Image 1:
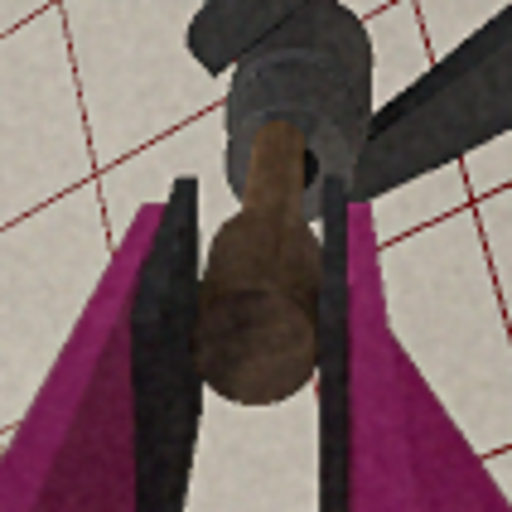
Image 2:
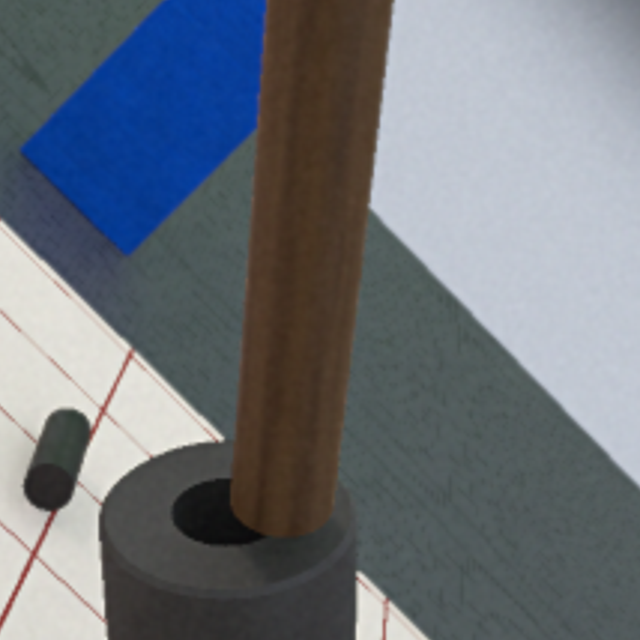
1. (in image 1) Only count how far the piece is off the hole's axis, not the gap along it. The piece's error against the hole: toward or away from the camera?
Toward
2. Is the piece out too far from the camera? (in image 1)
No
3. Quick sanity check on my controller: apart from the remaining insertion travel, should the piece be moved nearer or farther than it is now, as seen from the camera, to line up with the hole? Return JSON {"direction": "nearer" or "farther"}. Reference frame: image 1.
{"direction": "farther"}
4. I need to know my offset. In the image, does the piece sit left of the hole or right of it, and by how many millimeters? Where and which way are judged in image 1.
Left of it, 1.6 mm
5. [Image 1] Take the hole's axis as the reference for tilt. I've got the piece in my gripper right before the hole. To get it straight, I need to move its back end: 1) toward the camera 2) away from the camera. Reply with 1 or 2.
2
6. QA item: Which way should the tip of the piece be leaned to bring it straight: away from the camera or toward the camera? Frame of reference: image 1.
The tip should be leaned 8° toward the camera.
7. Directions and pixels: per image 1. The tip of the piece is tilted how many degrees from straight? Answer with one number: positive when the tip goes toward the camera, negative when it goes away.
-8°
